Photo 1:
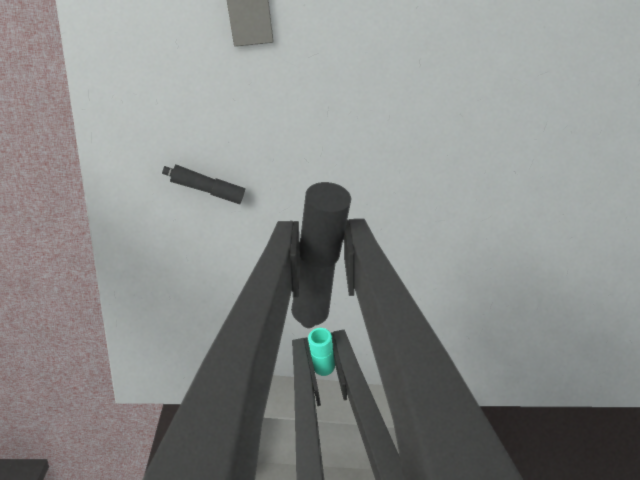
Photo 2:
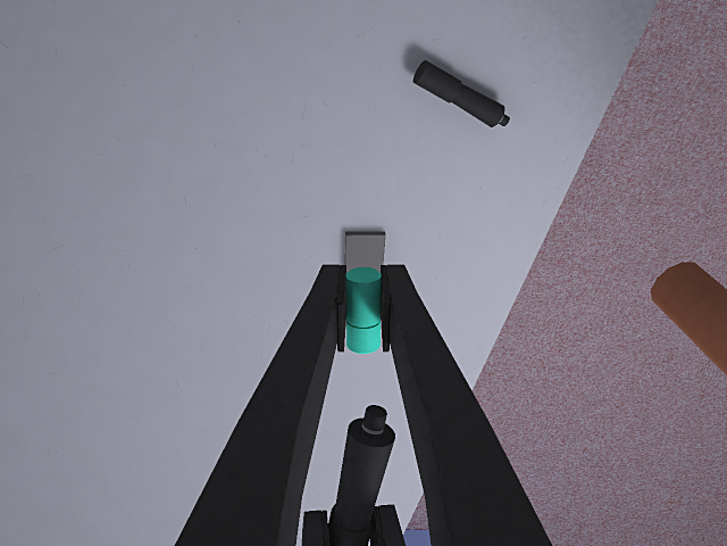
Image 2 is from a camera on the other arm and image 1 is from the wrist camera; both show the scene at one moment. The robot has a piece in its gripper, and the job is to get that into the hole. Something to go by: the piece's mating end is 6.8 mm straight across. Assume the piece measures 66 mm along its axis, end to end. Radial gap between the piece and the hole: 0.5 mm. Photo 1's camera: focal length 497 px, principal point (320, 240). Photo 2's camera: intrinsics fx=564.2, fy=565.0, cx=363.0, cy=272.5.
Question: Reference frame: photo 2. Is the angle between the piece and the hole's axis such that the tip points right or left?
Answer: right

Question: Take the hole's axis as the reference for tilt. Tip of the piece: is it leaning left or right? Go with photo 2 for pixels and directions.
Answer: Right.

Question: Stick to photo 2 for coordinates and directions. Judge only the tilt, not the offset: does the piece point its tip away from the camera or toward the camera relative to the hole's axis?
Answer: away

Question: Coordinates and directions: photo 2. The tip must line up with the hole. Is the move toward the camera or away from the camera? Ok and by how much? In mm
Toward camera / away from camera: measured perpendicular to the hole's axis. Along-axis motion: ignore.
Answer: away, 6.4 mm

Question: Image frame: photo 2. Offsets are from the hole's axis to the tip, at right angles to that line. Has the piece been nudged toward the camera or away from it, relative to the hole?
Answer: Toward it
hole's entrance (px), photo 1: (319, 336)
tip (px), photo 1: (308, 321)
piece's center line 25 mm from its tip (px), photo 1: (314, 281)
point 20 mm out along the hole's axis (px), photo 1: (315, 306)
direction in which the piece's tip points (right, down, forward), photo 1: [-0.11, 0.71, 0.70]
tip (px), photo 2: (376, 410)
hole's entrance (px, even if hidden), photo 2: (363, 345)
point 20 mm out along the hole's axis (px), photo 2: (363, 400)
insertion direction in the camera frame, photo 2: [0.00, -0.92, -0.40]
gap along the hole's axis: 19.3 mm
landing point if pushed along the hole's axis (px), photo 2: (377, 356)
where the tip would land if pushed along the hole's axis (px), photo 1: (313, 350)

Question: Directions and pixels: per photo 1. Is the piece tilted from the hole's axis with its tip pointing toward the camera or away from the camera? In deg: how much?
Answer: away, 4°

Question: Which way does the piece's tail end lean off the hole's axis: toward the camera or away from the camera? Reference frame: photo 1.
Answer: toward
